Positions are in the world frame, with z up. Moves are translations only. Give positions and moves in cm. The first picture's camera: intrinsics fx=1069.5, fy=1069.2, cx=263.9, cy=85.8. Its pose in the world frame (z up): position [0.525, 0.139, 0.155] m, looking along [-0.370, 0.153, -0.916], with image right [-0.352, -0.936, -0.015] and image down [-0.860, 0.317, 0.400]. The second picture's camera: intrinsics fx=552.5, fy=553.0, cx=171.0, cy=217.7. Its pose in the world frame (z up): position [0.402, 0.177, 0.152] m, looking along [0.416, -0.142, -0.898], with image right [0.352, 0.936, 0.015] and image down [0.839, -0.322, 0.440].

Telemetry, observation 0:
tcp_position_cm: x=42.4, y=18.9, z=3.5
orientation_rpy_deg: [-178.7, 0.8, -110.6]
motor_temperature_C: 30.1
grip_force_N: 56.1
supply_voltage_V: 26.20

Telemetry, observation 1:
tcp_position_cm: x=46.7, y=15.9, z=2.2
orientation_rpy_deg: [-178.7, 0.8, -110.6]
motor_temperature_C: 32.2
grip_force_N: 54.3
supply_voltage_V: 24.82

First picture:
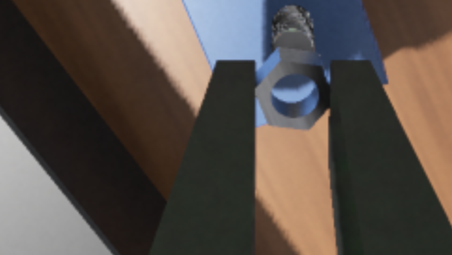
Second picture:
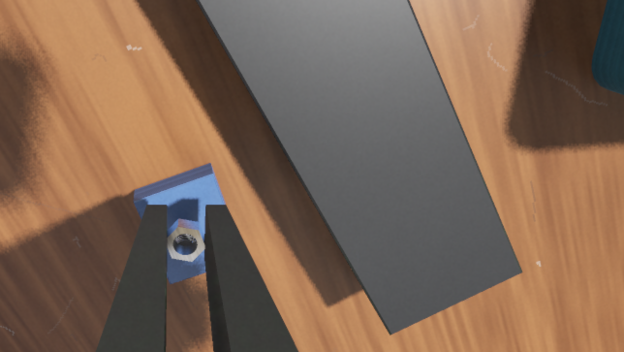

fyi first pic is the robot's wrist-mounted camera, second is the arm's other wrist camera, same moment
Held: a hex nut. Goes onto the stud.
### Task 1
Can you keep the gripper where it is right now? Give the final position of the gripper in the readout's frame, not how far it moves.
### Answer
x=46.7, y=15.9, z=2.2
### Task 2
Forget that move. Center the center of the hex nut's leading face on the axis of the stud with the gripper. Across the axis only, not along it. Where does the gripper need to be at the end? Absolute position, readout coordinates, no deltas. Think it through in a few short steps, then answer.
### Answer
Now at x=46.7, y=15.9, z=2.2
Move by x=0.4, y=-0.2, z=0.0
x: 46.7 + 0.4 = 47.1
y: 15.9 - 0.2 = 15.7
z: 2.2 + 0.0 = 2.2
Final answer: x=47.1, y=15.7, z=2.2
